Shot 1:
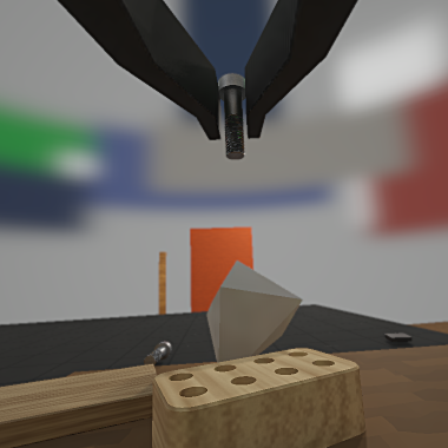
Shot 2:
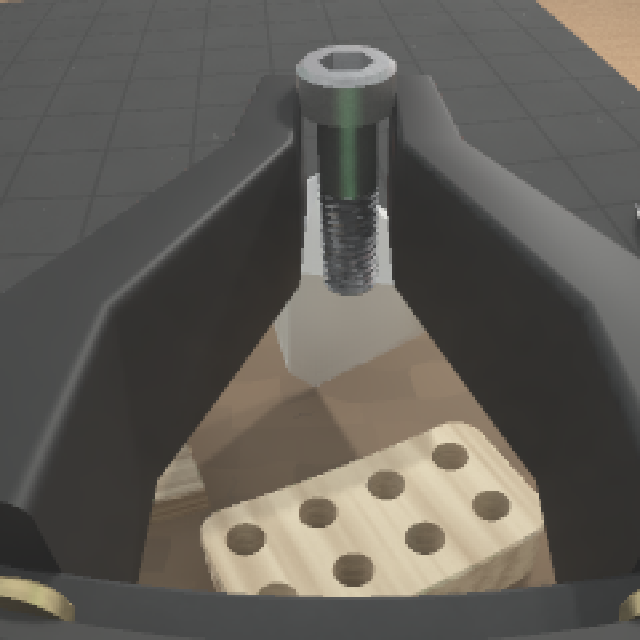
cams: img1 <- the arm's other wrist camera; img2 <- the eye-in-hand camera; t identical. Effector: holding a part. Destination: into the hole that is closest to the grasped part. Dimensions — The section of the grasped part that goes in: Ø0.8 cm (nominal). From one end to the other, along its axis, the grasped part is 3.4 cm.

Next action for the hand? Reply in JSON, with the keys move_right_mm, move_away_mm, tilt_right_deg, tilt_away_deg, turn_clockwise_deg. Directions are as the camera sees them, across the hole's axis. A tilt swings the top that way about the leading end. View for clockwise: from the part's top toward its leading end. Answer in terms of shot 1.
{"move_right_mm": -0.4, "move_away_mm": 0.0, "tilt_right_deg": 0, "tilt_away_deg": 0, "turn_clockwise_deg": 0}

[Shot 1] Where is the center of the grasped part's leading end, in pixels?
(235, 156)

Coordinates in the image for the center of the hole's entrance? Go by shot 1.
(243, 380)

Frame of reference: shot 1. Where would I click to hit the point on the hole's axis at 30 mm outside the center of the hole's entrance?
(239, 293)

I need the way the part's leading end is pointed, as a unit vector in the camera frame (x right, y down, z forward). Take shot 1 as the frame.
[0.05, 0.98, -0.19]

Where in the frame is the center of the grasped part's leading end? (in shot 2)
(350, 280)

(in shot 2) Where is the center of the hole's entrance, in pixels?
(353, 569)

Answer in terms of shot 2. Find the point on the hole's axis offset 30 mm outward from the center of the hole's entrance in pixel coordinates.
(352, 496)

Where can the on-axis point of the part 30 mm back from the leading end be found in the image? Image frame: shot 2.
(346, 91)

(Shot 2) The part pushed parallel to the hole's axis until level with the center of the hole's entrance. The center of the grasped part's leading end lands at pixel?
(355, 569)

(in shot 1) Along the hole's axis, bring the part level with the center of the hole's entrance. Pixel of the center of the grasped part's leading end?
(244, 380)
